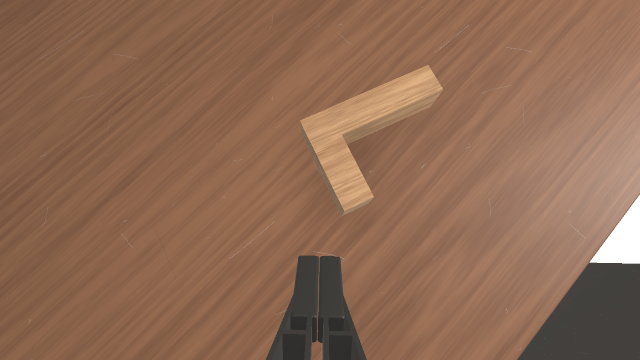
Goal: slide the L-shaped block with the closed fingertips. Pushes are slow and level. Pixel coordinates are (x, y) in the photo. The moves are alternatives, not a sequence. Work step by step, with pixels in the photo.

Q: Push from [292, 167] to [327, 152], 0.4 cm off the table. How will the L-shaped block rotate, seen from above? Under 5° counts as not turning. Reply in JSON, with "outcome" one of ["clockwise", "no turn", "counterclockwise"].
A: Center of mass: [360, 132]
The line of the push goes through the center of mass.
That leaves almost no lever to turn it.
Answer: {"outcome": "no turn"}

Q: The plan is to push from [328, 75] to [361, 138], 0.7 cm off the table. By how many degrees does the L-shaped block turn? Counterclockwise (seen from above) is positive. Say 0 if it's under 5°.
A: Center of mass: [360, 132]
Looking along the push, its line passes 0.1 cm left of the center of mass.
That leaves almost no lever to turn it.
Answer: 0

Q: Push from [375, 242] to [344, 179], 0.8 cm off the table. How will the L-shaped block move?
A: Center of mass: [360, 132]
Looking along the push, its line passes 2.7 cm left of the center of mass.
Pushing on the left turns it clockwise.
Answer: It slides, and turns clockwise by about 15° (seen from above).

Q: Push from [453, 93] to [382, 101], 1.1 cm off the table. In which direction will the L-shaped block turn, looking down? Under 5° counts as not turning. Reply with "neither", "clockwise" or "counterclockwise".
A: Center of mass: [360, 132]
Looking along the push, its line passes 2.6 cm right of the center of mass.
Pushing on the right turns it counterclockwise.
Answer: counterclockwise

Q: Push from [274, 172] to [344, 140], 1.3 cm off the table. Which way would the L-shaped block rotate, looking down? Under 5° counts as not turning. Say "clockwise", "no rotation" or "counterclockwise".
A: Center of mass: [360, 132]
The line of the push goes through the center of mass.
That leaves almost no lever to turn it.
Answer: no rotation

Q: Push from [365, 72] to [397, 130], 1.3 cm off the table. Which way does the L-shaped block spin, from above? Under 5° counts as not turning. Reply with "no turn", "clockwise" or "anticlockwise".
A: Center of mass: [360, 132]
Looking along the push, its line passes 2.7 cm left of the center of mass.
Pushing on the left turns it clockwise.
Answer: clockwise

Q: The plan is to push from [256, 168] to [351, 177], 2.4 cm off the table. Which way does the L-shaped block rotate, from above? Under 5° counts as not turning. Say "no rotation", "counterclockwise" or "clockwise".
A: Center of mass: [360, 132]
Looking along the push, its line passes 3.9 cm right of the center of mass.
Pushing on the right turns it counterclockwise.
Answer: counterclockwise

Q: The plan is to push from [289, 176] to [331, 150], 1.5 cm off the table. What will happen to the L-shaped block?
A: Center of mass: [360, 132]
The line of the push goes through the center of mass.
That leaves almost no lever to turn it.
Answer: It slides along with almost no turn.
